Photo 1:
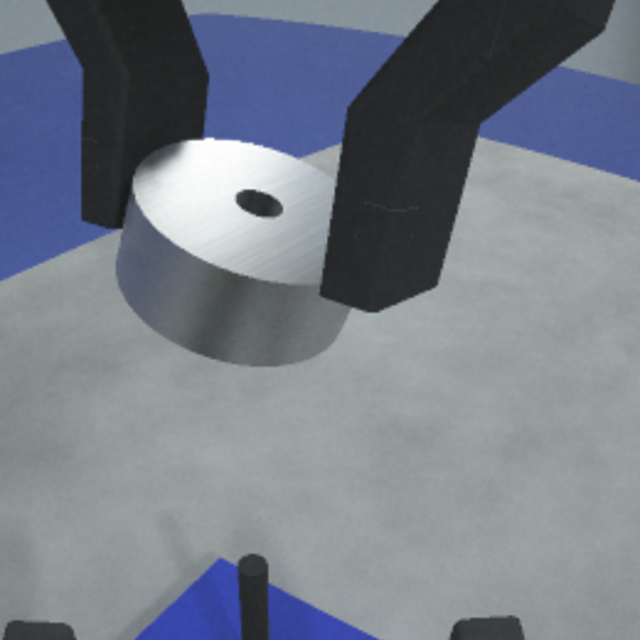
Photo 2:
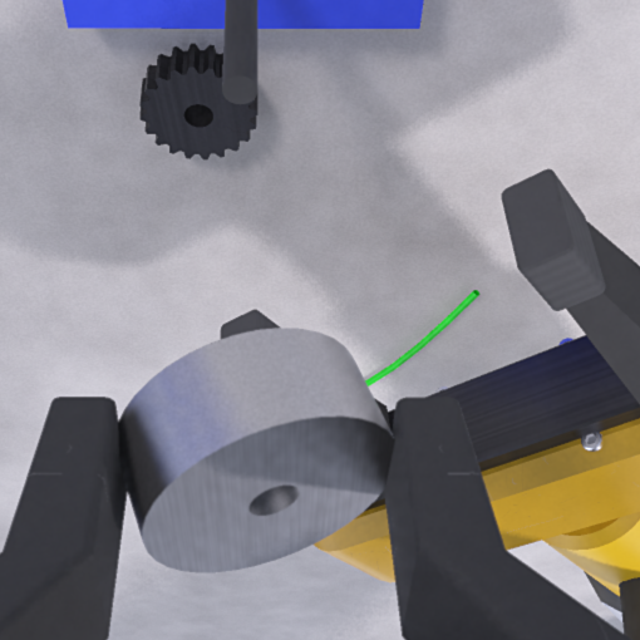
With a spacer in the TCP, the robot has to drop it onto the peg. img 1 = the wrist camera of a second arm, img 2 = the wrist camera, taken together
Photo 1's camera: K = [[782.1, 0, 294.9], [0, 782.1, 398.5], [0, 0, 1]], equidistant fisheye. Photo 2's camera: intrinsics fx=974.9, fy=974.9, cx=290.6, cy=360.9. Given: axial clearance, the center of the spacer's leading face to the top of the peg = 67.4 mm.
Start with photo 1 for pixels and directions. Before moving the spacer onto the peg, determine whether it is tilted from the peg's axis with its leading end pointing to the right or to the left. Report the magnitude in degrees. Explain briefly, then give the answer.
Leading end at (232,284)
10 mm back along its center line: (249,232)
If it were straight, that would be at (230,225)
The difference has a component of 18.5 px to the right
At about 6.69 px/mm, that's 18.5 / 6.69 = 2.8 mm
Its tail end leans asin(2.8 / 10) = 16° that way, so its leading end points to the left
Answer: Left, 16 degrees
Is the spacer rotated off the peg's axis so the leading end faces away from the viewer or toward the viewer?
Away
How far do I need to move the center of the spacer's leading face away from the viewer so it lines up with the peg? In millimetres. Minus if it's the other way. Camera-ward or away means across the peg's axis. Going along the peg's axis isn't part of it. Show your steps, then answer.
Photo 1: leading end at (232,284), peg at (252,565)
Photo 2: leading end at (238,413), peg at (239,90)
Let g be the gap along the axis, d the offset away from photo 1's camera, and s the offset to the right in photo 1
s ≈ -1.8 mm
In photo 1 it looks 43.2 mm out along the axis: 0.68 g + 0.74 d + 0.01 s = 43.2
In photo 2 it looks 45.3 mm out along the axis: 0.63 g - 0.58 d - 0.51 s = 45.3
Solving: g = 67.3 mm, d = -3.4 mm
Answer: 3.4
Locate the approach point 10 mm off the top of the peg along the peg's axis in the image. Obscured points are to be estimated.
(251,531)
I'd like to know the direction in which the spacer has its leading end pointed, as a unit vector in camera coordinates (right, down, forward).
[-0.30, 0.68, 0.67]
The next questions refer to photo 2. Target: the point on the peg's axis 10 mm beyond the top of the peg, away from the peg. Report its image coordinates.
(239,127)
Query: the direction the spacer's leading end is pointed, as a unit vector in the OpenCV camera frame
[-0.34, -0.75, 0.56]
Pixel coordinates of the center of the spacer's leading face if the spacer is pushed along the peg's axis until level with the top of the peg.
(243,105)
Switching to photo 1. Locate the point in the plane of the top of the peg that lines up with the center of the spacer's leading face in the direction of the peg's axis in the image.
(244,576)
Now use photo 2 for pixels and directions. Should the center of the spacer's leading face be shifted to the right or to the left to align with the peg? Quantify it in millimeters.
Left, 0.7 mm
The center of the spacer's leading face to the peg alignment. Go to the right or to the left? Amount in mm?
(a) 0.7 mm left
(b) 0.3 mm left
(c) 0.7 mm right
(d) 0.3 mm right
a
